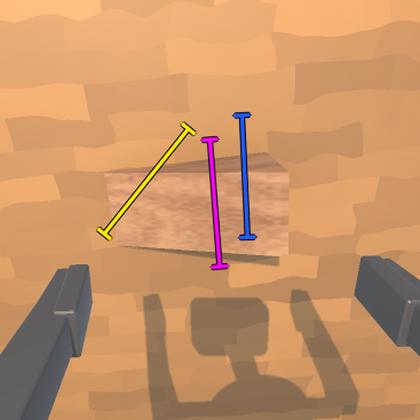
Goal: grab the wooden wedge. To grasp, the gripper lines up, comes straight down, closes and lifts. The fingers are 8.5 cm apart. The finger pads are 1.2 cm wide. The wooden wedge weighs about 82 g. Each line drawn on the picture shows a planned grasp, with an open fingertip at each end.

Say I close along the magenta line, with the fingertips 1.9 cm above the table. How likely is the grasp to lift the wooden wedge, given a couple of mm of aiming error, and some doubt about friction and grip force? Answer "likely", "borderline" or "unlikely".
likely
